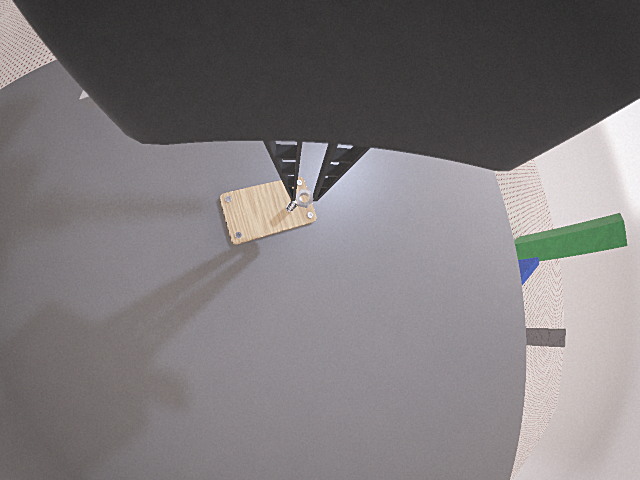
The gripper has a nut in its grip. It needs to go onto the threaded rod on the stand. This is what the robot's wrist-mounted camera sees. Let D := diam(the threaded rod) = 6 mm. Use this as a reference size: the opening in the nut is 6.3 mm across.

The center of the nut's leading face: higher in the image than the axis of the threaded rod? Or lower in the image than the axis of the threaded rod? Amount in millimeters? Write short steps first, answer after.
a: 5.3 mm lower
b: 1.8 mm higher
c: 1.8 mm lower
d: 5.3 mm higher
Leading end at [304, 200], threaded rod at [297, 199]
Gap along the axis ≈ 15.2 mm
Pushed straight on, it lands at [296, 207]
Its miss has a component of 7.5 px down in the image
Scale that way ≈ 1.41 px/mm
Offset = 7.5 / 1.41 = 5.3 mm
Answer: a

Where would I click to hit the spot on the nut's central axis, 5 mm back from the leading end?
[304, 197]

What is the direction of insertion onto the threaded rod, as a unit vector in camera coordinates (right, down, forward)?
[-0.39, 0.17, 0.91]

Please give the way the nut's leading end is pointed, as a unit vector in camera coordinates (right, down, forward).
[-0.13, 0.15, 0.98]

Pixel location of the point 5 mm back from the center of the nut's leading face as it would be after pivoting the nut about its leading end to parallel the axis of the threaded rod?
[306, 197]
